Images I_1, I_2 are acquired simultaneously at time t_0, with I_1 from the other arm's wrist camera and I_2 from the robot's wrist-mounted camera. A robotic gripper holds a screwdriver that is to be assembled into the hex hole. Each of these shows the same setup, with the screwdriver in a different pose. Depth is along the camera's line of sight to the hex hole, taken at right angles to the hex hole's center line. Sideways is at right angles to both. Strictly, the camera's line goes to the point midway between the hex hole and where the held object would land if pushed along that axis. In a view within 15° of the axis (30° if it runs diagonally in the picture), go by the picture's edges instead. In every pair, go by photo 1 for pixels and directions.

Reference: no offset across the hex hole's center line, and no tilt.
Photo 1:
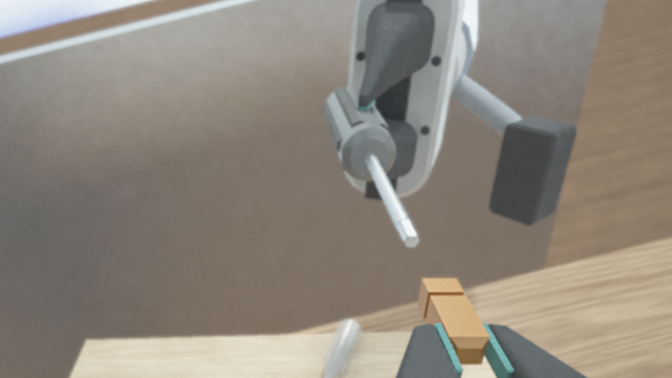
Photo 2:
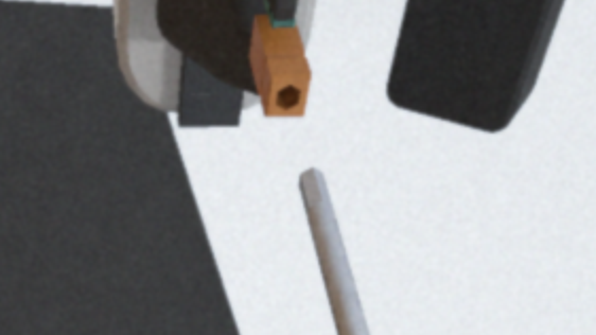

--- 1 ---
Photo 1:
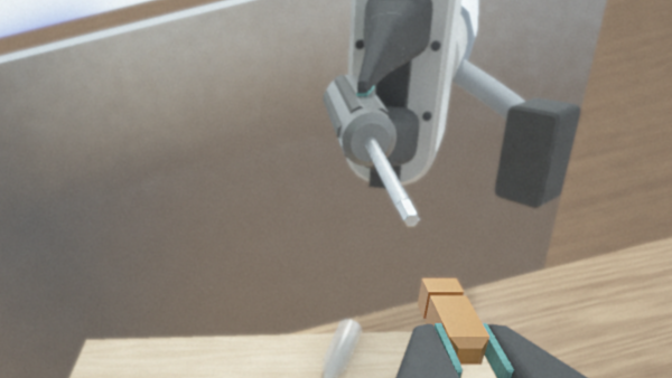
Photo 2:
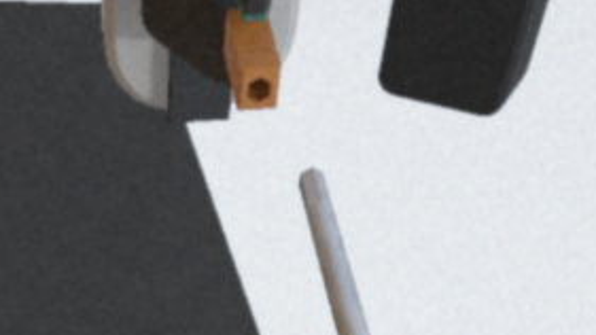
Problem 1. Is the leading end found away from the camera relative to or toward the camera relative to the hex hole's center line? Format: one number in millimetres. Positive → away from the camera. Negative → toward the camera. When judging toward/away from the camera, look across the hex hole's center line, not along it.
-3.8
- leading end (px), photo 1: (412, 220)

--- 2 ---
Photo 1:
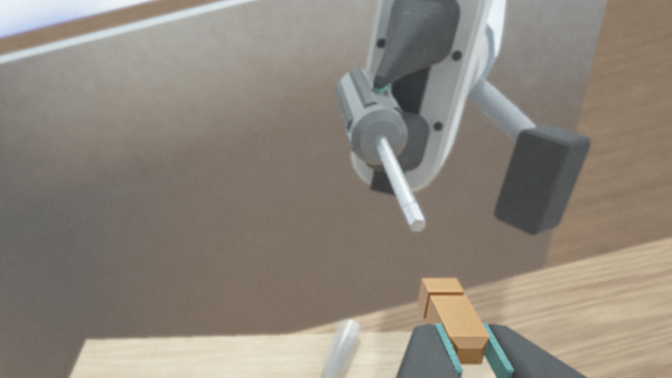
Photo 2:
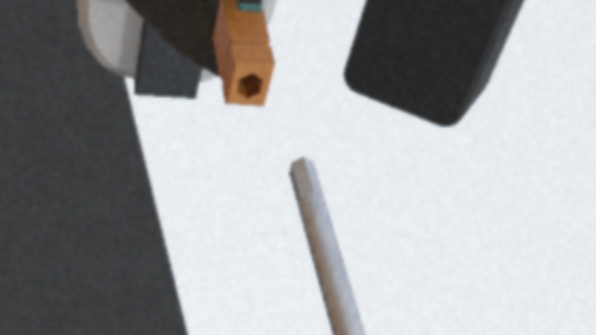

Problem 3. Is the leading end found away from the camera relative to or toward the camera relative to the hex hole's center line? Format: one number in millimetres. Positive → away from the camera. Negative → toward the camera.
-4.5
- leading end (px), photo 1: (418, 225)

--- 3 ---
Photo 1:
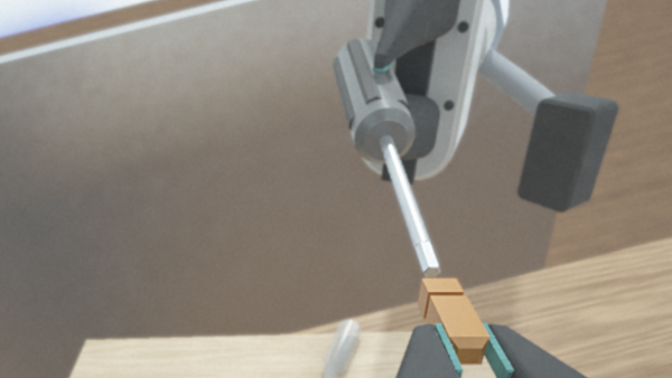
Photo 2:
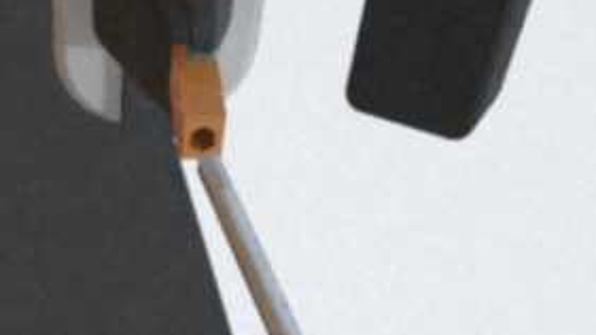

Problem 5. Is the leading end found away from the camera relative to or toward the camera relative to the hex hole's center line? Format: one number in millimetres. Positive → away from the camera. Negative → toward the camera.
0.7
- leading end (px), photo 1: (432, 272)
